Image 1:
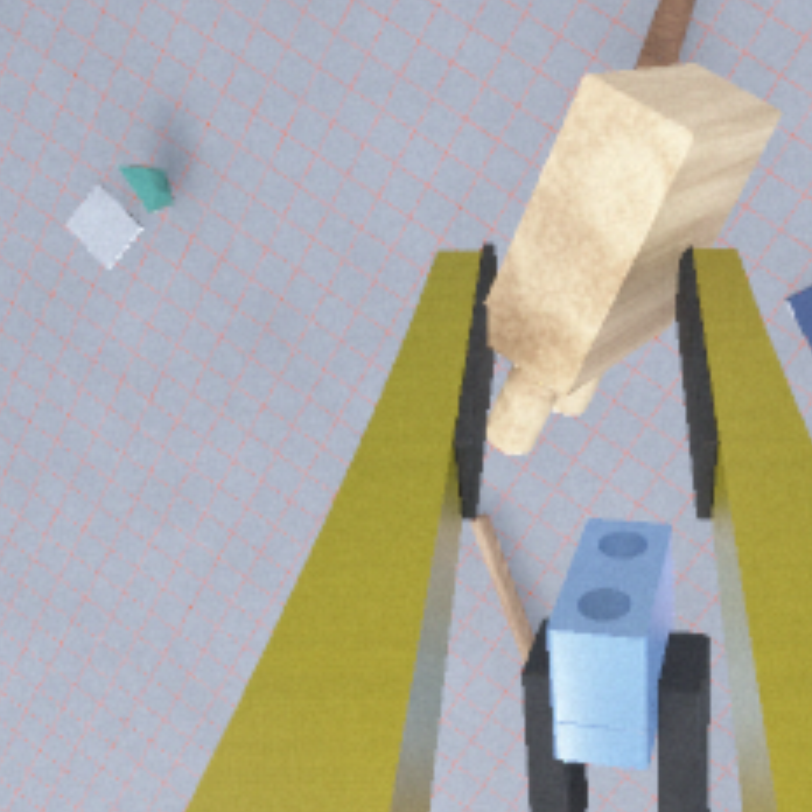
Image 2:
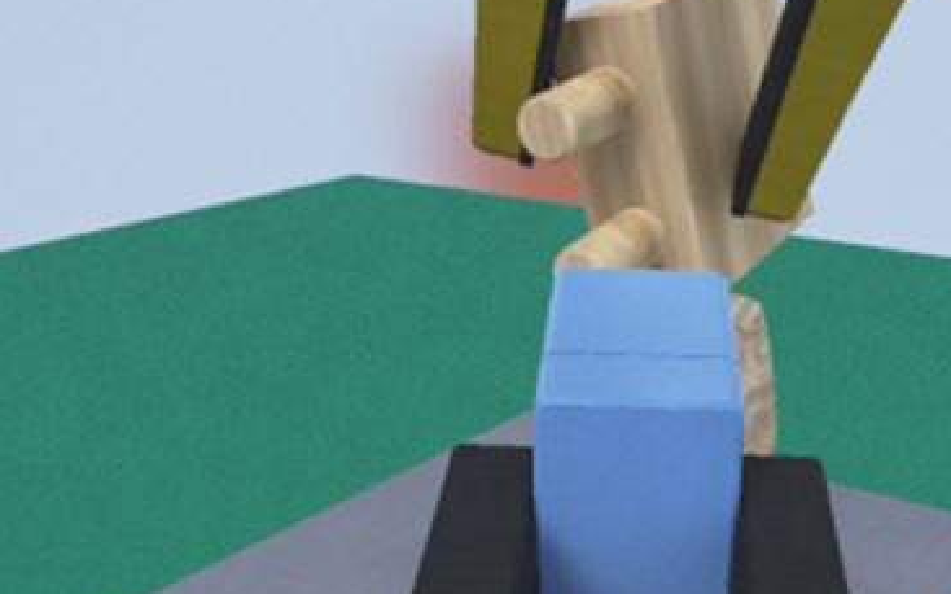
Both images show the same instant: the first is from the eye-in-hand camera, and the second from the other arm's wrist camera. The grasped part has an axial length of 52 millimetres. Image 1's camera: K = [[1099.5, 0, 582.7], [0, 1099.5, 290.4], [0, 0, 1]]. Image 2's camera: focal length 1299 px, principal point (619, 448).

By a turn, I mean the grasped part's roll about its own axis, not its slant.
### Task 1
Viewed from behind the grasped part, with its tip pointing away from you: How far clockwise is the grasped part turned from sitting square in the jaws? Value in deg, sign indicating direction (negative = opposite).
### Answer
27.7
